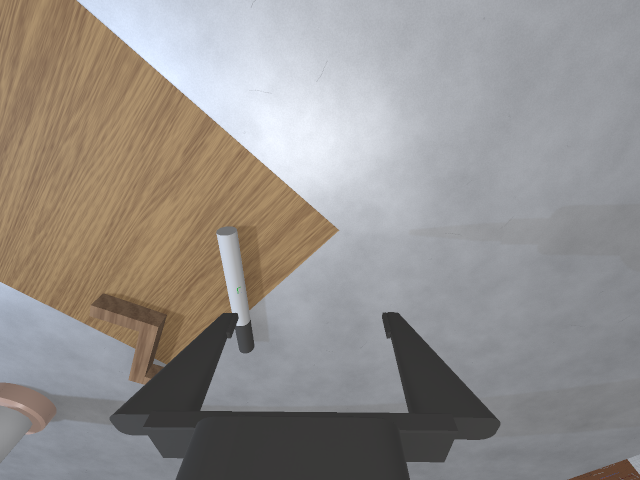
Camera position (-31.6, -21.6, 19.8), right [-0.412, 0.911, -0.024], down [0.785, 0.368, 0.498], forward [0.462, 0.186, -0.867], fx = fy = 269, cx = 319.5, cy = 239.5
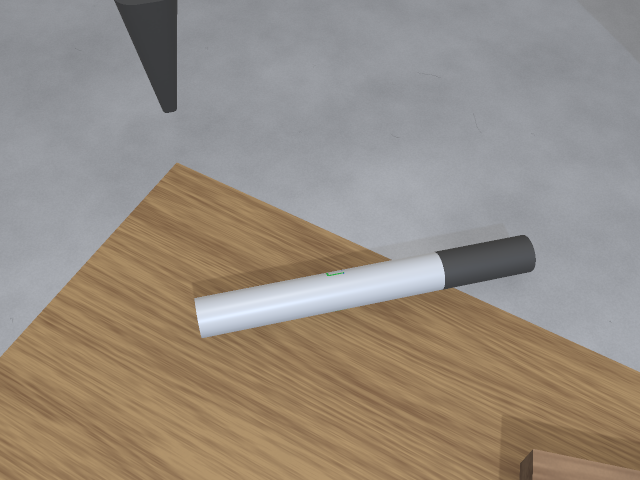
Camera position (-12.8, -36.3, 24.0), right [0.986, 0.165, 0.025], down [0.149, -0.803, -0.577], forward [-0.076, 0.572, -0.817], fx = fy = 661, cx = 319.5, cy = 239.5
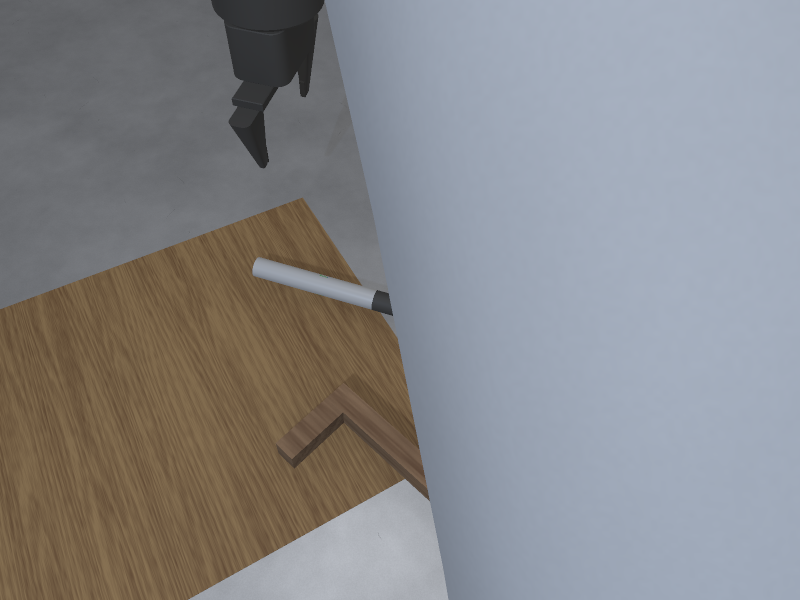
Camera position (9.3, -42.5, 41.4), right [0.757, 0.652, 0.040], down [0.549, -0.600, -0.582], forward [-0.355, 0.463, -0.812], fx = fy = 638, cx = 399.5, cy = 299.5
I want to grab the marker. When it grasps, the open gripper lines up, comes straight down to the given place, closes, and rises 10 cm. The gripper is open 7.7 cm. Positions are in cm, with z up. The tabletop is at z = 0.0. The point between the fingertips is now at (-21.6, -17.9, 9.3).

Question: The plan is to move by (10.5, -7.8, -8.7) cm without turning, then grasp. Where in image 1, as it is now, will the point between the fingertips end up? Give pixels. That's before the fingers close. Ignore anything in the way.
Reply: (194, 293)

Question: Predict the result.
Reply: A finger hits the marker on the way in.
